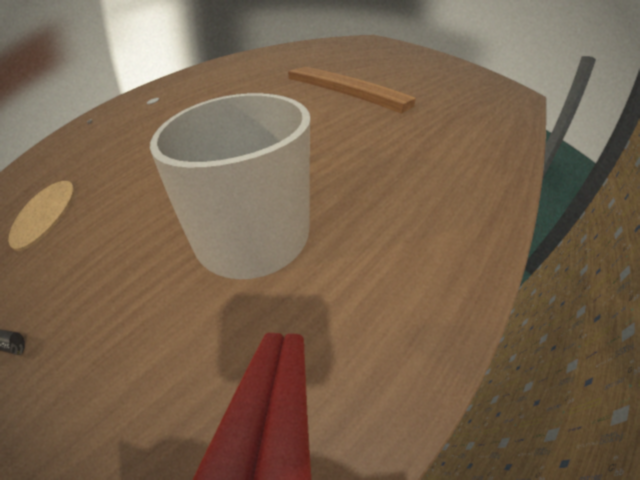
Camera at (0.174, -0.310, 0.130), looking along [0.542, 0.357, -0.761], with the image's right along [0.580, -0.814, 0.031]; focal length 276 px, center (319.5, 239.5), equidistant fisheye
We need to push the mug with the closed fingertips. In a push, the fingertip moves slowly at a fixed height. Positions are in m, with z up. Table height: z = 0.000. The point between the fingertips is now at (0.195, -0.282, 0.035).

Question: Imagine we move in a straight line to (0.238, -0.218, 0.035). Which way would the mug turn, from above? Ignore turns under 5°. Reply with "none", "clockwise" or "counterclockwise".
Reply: none
